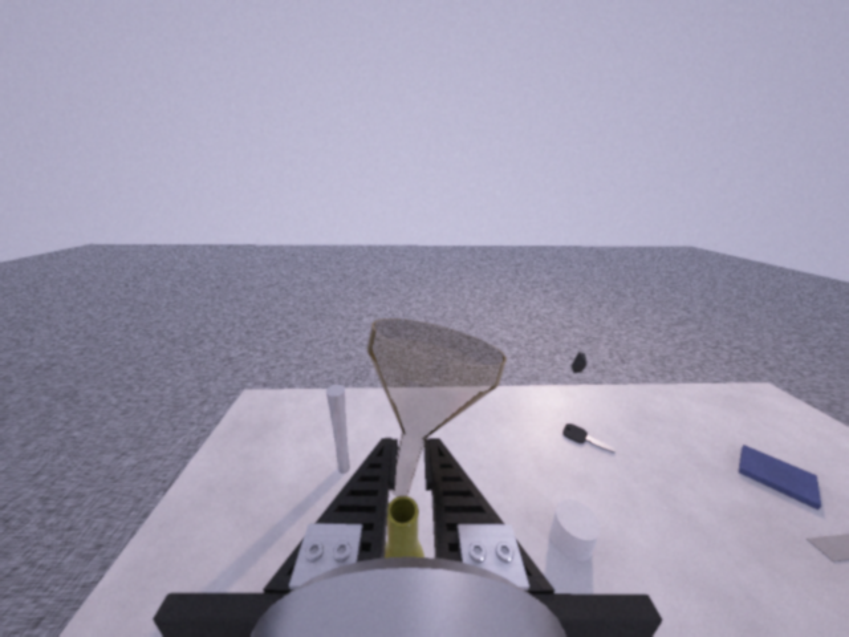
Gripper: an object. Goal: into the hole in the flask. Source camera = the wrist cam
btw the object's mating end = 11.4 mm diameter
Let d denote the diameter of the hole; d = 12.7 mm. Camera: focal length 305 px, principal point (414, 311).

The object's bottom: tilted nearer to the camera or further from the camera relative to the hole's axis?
Nearer

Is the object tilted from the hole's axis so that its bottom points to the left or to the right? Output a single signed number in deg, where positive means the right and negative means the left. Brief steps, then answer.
Bottom at (399, 489)
50 mm back along its center line: (425, 389)
If it were straight, that would be at (398, 401)
The difference has a component of 28.1 px to the right
At about 2.44 px/mm, that's 28.1 / 2.44 = 11.5 mm
Its top leans asin(11.5 / 50) = 13° that way, so its bottom points to the left
So: -13

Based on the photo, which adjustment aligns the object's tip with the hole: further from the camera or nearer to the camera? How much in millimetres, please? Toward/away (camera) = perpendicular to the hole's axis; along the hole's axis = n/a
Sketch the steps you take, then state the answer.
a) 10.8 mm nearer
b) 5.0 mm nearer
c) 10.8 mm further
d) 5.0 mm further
Bottom at (399, 489), hole at (402, 510)
Gap along the axis ≈ 21.5 mm
Pushed straight in, it lands at (400, 520)
Its miss has a component of 10.2 px nearer to the camera
Scale that way ≈ 2.05 px/mm
Offset = 10.2 / 2.05 = 5.0 mm
So: d

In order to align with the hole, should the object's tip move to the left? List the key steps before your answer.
Bottom at (399, 489), hole at (402, 510)
Gap along the axis ≈ 21.5 mm
Pushed straight in, it lands at (400, 520)
Its miss has a component of 2.9 px to the left
Scale that way ≈ 2.04 px/mm
Offset = 2.9 / 2.04 = 1.4 mm
So: No

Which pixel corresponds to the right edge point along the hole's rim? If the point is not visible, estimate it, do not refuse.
(415, 509)
